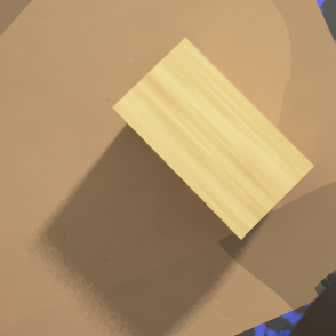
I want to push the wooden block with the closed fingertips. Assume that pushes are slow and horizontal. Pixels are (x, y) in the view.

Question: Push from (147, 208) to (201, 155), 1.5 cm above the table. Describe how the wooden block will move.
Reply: It slides along with almost no turn.
